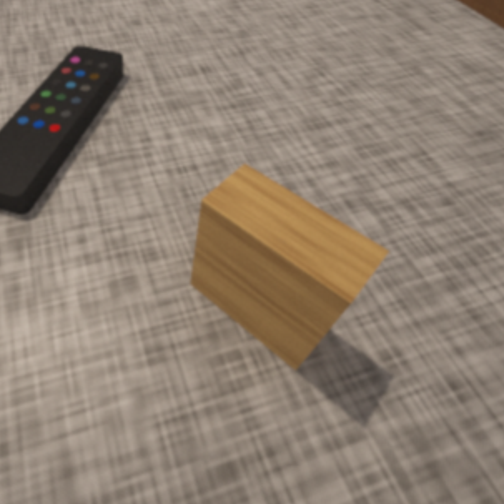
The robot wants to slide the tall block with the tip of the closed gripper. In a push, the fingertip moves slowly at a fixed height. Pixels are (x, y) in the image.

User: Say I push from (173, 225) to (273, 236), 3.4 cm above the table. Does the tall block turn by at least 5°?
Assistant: Yes
